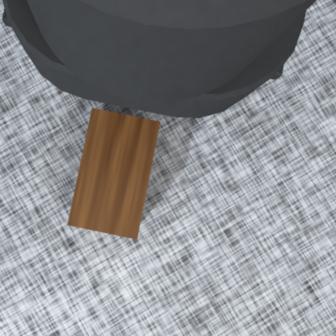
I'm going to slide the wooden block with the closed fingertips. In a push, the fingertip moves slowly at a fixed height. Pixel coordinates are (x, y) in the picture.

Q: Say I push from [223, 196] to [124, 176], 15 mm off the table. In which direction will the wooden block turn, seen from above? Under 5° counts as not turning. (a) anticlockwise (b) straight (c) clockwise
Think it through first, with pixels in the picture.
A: In the picture, it goes mostly left.
The center of mass is at [114, 174].
The push's line passes through the center of mass.
Pushing left, through the center of mass, slides it with almost no turn.
Answer: b
